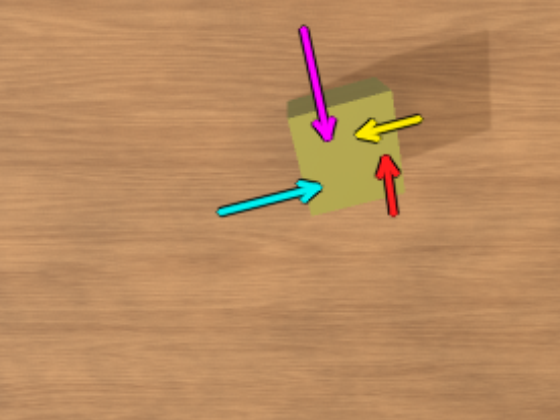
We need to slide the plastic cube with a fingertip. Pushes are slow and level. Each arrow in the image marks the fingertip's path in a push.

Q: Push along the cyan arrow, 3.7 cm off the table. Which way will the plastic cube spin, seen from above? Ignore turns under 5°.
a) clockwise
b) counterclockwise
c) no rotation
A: b
